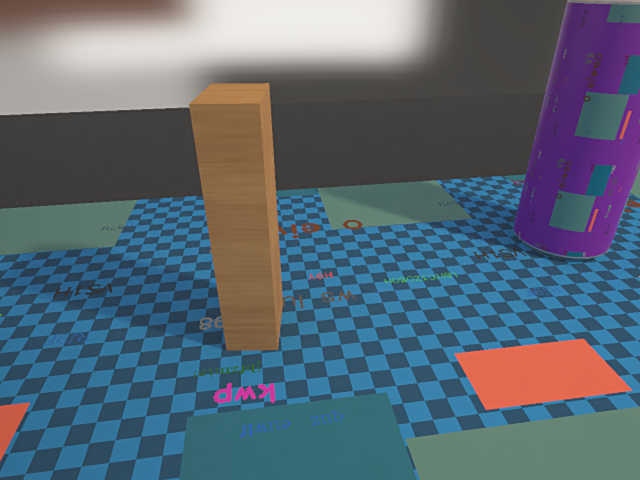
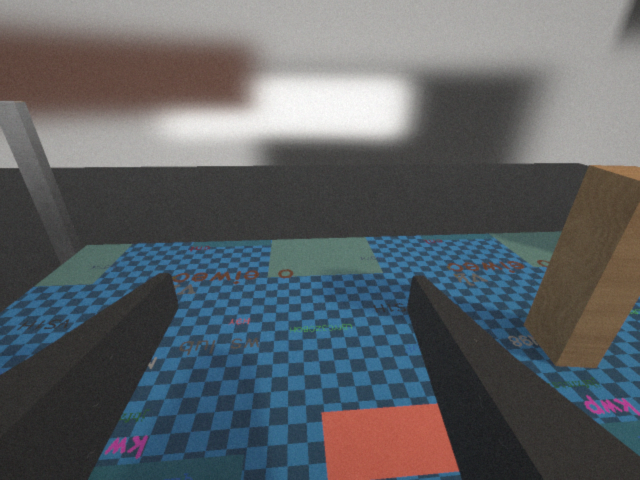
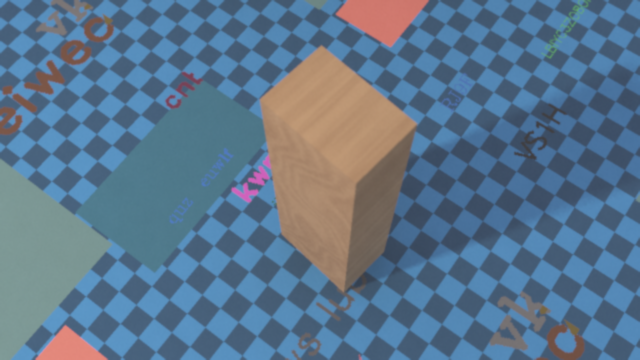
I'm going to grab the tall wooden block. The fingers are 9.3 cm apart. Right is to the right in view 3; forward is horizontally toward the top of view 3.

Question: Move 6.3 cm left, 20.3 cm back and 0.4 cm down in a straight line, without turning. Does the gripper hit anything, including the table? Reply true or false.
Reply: true
